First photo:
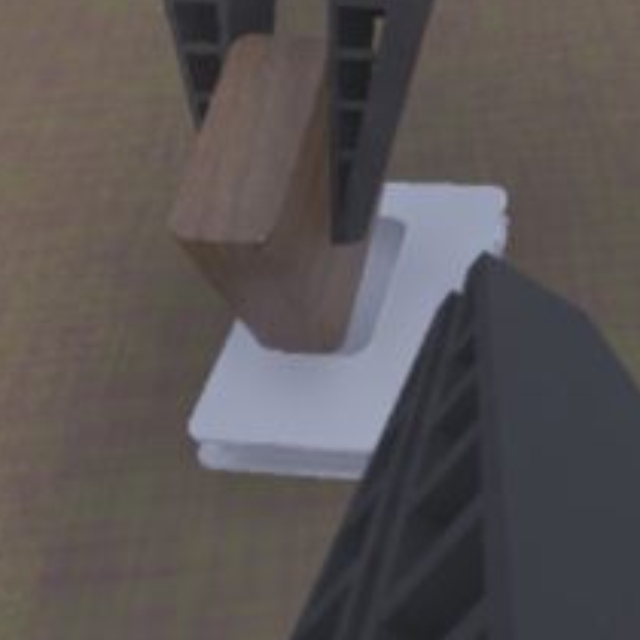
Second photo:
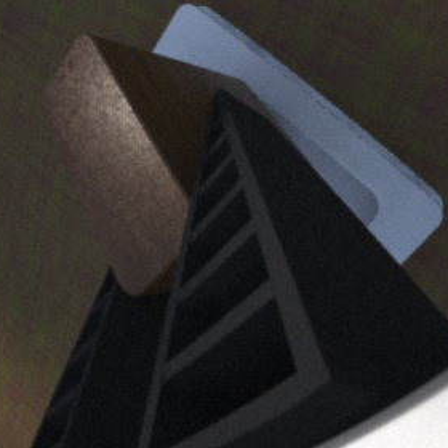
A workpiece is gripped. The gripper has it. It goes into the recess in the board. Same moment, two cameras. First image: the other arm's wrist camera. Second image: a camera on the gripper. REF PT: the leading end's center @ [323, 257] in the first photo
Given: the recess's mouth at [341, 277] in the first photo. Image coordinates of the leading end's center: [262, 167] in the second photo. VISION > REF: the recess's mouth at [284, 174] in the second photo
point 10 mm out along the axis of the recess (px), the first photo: [336, 249]
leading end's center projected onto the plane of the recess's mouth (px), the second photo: [275, 158]
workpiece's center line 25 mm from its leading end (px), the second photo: [204, 162]
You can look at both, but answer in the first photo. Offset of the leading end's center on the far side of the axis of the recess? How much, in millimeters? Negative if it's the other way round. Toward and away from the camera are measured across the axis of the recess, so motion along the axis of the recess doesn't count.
-4
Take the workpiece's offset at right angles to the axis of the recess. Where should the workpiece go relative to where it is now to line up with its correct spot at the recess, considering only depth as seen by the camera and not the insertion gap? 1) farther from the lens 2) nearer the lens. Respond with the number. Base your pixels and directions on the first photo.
1
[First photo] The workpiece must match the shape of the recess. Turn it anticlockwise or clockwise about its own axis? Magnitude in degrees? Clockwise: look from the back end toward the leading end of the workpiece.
4° anticlockwise
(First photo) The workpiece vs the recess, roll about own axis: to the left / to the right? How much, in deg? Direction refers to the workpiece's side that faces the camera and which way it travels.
4° left
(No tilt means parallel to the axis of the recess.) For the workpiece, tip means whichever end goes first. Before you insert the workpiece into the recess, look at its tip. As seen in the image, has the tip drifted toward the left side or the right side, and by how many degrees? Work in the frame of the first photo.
The right side, 10 degrees
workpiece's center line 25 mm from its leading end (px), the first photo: [294, 206]
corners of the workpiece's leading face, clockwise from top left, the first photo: [307, 169], [387, 174], [340, 356], [253, 347]
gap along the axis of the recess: 11 mm
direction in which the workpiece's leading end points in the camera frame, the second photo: [0.65, 0.11, 0.75]
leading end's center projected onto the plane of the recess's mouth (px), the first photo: [329, 289]
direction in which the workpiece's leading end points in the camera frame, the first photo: [0.13, 0.49, 0.86]
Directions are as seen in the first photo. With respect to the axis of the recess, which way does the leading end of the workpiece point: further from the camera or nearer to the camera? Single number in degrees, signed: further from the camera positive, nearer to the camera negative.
18
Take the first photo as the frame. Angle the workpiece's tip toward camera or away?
toward
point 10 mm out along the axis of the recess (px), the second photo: [274, 183]
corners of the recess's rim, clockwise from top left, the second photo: [237, 79], [387, 205], [329, 266], [192, 146]
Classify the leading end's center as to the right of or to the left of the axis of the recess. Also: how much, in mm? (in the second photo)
3 mm left
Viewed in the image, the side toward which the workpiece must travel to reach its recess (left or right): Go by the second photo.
Right
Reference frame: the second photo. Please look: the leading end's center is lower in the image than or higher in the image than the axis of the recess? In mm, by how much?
5 mm higher
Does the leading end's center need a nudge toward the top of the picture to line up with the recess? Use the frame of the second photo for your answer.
no
